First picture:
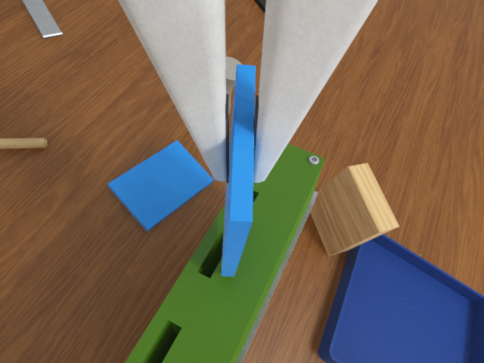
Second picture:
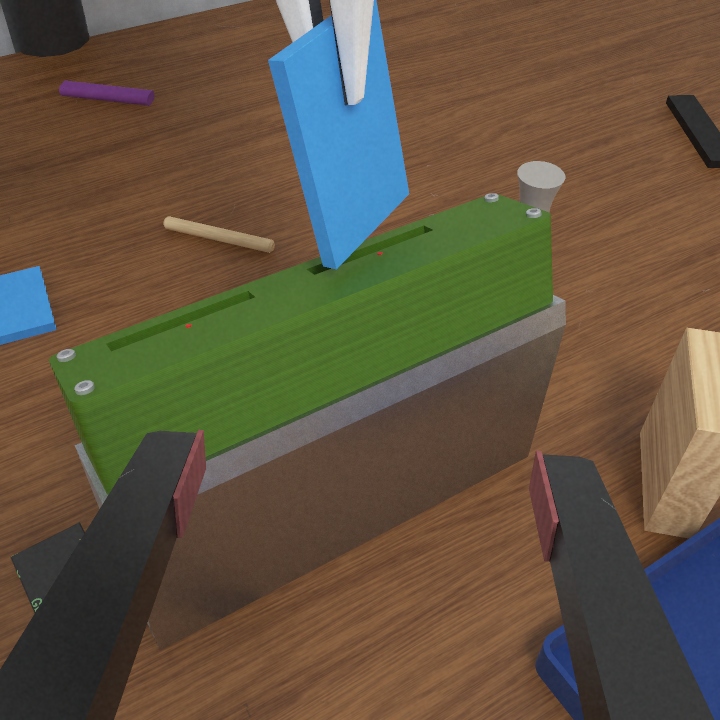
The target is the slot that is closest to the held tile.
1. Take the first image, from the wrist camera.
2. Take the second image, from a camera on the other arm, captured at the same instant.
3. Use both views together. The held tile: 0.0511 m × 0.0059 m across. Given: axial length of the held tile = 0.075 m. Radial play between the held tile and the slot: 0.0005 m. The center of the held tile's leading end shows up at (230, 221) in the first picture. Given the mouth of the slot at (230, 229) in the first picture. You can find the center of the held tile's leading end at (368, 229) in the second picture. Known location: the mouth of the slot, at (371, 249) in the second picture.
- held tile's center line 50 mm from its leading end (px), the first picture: (237, 173)
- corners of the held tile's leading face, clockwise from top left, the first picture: (226, 172), (238, 173), (234, 276), (220, 276)
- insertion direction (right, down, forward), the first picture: [-0.02, 0.58, 0.82]
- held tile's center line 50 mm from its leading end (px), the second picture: (340, 101)
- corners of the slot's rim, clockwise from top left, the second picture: (306, 269), (423, 225), (433, 230), (314, 274)
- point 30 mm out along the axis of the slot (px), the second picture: (359, 171)
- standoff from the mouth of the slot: 8 mm
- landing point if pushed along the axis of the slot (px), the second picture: (371, 249)
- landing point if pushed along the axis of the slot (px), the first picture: (230, 229)

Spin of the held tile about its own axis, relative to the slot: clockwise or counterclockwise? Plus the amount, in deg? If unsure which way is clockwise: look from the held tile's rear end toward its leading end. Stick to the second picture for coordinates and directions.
counterclockwise, 25 degrees

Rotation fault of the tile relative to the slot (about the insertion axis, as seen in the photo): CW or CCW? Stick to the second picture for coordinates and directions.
CCW

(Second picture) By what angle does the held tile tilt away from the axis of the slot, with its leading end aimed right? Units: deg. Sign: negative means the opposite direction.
3

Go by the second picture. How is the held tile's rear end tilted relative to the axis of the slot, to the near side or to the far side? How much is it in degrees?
near side, 10 degrees

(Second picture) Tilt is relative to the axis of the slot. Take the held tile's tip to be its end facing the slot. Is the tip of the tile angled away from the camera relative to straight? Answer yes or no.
yes

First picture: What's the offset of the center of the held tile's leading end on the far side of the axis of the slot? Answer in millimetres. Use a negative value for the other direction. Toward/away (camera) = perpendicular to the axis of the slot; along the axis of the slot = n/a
0

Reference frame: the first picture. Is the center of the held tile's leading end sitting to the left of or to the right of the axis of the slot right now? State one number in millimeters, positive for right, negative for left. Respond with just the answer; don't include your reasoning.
0
